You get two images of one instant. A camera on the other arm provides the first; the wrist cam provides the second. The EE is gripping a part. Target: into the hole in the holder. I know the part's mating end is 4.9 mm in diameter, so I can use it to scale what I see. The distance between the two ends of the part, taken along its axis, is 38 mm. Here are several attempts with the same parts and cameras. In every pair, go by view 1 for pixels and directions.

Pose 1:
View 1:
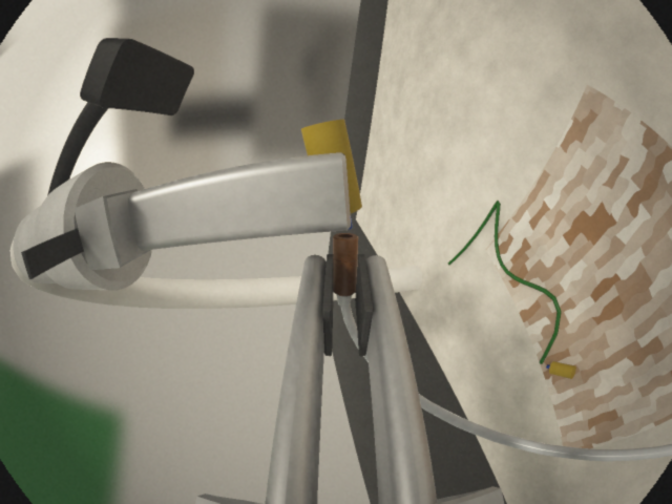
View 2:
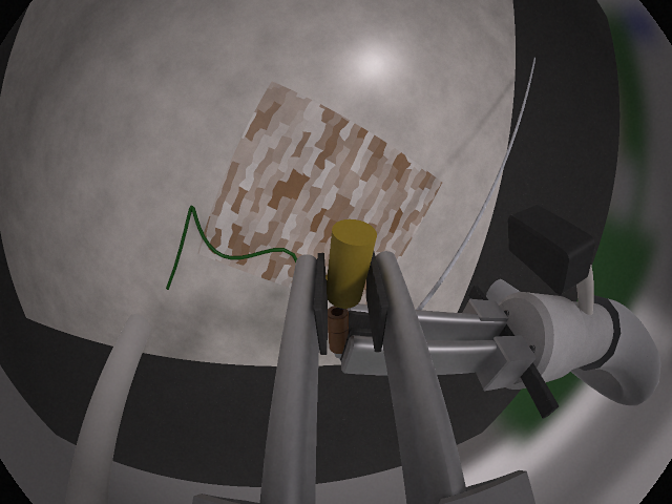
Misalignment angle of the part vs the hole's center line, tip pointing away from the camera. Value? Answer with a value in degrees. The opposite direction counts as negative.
8.2
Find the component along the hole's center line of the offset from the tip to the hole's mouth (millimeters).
3.6

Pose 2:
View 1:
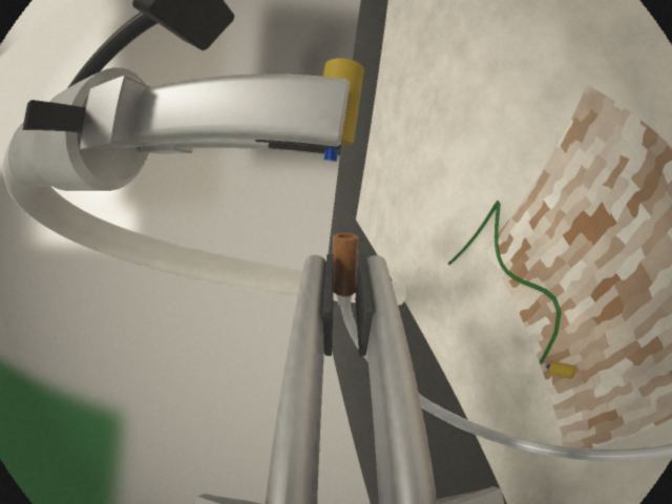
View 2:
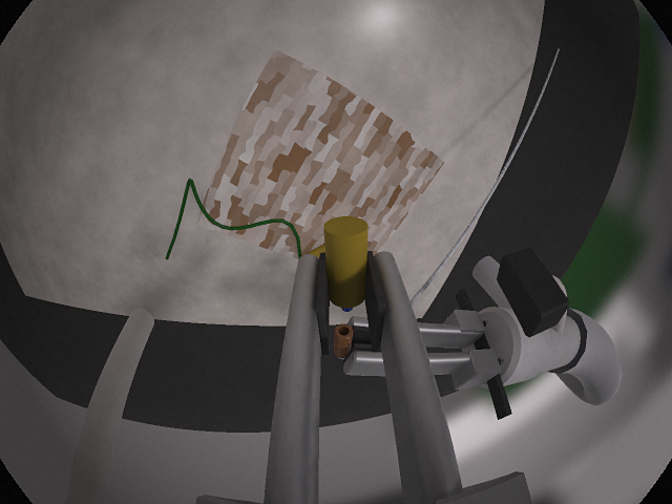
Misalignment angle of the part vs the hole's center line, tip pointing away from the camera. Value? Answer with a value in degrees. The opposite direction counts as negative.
-3.4
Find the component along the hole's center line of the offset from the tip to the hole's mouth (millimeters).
28.3

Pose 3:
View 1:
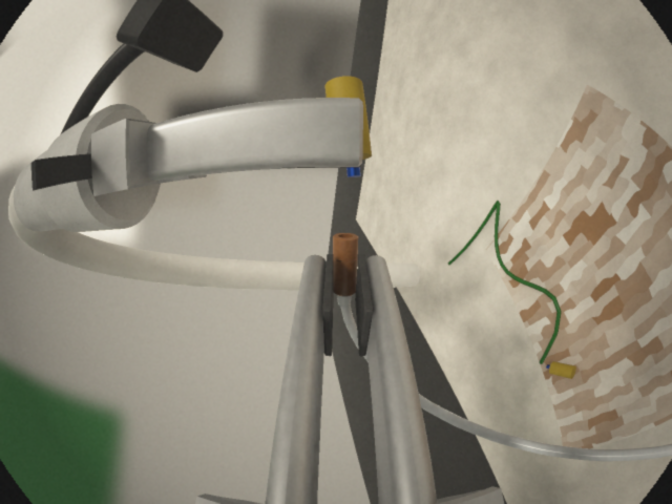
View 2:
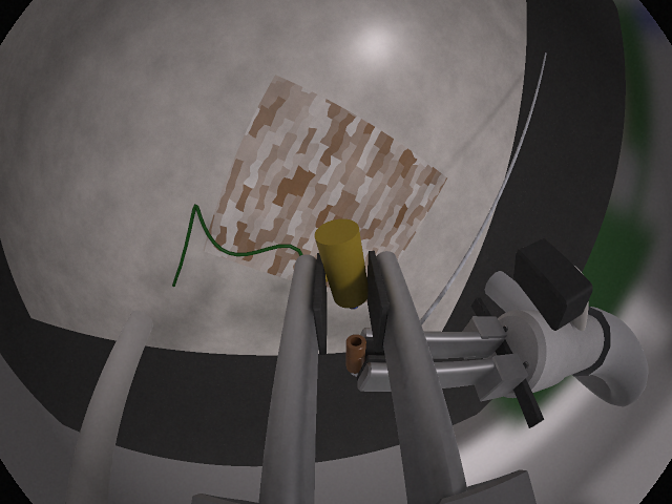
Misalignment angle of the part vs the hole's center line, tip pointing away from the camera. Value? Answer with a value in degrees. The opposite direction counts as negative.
-8.7
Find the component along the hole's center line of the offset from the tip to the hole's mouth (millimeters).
22.5

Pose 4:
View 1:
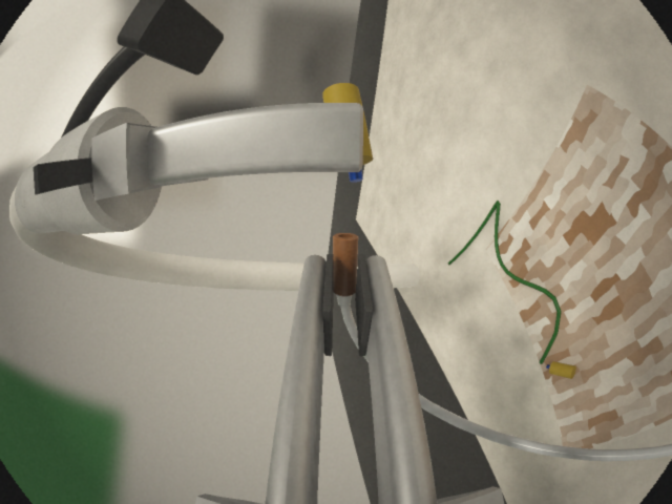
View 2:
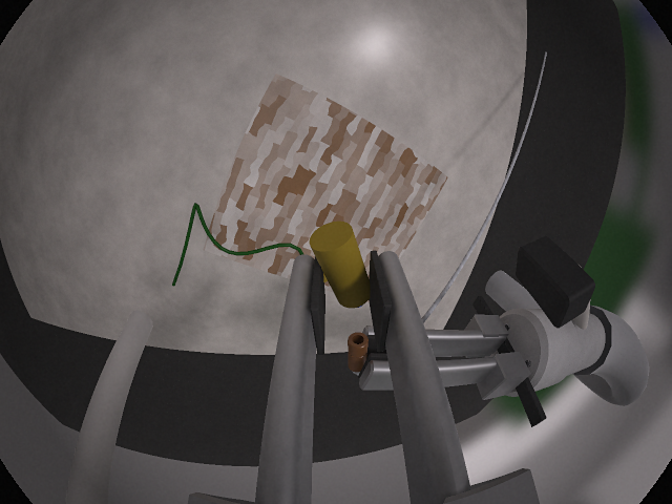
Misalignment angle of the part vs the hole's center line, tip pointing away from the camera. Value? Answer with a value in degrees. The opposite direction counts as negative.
-14.9
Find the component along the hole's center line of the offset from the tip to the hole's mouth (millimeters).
21.1
